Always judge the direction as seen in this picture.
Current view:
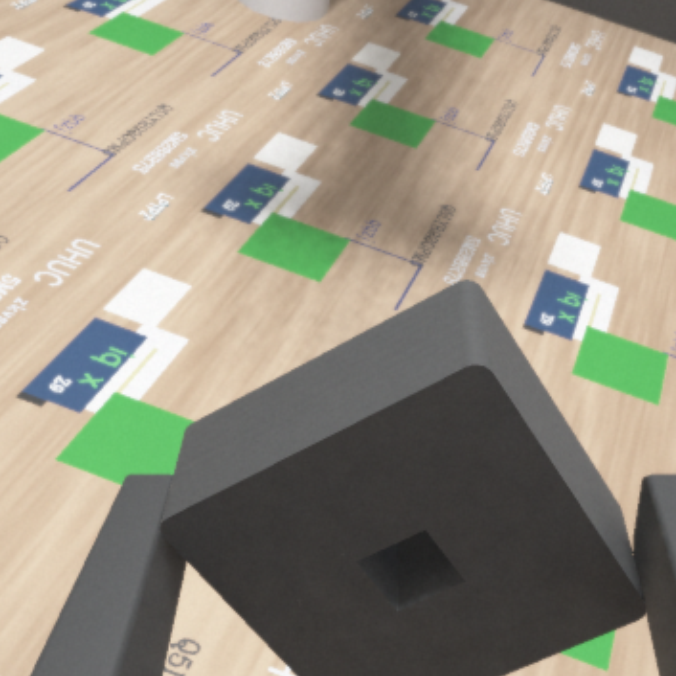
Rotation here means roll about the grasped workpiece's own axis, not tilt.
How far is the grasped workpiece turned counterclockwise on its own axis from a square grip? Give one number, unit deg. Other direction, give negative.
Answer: 31

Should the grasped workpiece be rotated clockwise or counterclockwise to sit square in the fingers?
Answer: clockwise
